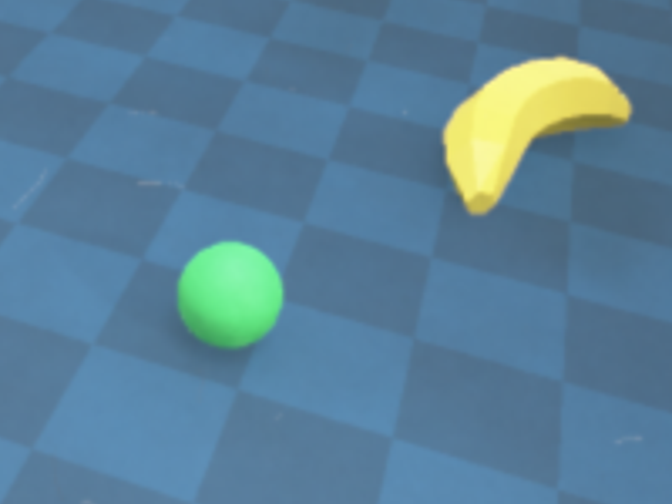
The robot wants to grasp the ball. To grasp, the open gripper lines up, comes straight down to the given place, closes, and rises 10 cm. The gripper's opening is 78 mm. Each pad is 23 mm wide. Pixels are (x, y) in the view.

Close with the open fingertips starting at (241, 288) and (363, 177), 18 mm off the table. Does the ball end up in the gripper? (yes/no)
no
